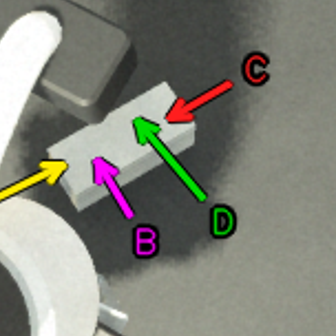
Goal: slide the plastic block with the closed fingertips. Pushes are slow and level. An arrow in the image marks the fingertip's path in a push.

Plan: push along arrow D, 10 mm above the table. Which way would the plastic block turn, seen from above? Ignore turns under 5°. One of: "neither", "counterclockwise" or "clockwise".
counterclockwise
